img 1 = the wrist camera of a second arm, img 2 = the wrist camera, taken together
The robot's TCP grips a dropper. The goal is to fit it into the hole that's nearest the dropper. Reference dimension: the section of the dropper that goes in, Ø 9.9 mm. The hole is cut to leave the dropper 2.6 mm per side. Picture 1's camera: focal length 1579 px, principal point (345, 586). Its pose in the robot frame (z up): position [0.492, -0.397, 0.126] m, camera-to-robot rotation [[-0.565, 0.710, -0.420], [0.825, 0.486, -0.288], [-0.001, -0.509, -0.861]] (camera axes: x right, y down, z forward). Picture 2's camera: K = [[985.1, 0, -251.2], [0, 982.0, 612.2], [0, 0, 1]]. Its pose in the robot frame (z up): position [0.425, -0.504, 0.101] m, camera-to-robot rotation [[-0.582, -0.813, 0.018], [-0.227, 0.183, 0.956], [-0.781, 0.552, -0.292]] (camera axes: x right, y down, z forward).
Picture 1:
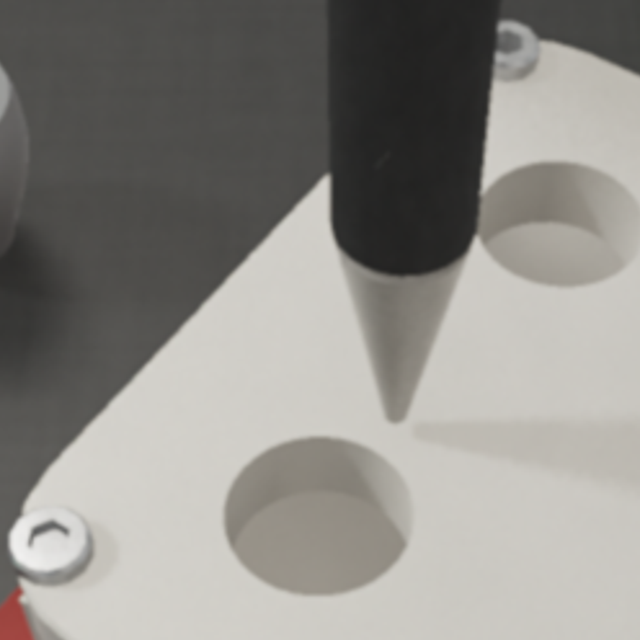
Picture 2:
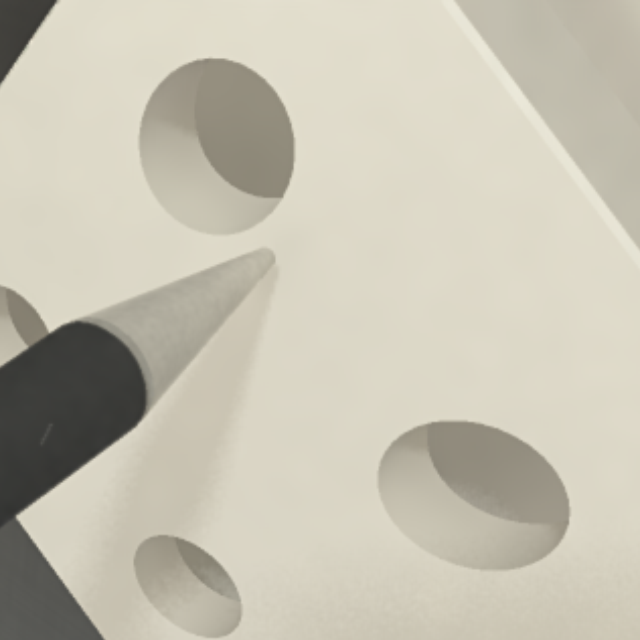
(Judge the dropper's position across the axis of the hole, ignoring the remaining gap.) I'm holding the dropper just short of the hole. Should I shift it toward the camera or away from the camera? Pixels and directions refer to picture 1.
I should shift it toward the camera.

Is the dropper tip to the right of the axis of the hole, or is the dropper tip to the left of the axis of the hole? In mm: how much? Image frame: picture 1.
Right, 6.0 mm

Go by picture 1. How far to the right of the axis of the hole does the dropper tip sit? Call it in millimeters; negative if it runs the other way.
6.0
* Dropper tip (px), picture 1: (395, 414)
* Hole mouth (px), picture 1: (318, 514)
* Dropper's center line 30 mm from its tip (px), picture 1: (407, 133)
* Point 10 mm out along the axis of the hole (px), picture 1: (316, 439)
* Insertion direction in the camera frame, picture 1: [0.00, 0.51, 0.86]
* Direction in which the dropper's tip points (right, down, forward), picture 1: [0.00, 0.51, 0.86]
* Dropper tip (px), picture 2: (264, 258)
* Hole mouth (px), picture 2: (211, 151)
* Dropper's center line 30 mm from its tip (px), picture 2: (24, 428)
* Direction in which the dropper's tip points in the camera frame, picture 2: [0.78, -0.55, 0.29]
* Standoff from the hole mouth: 1.9 mm
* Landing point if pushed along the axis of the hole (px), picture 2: (278, 248)
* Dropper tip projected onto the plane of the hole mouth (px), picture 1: (394, 428)
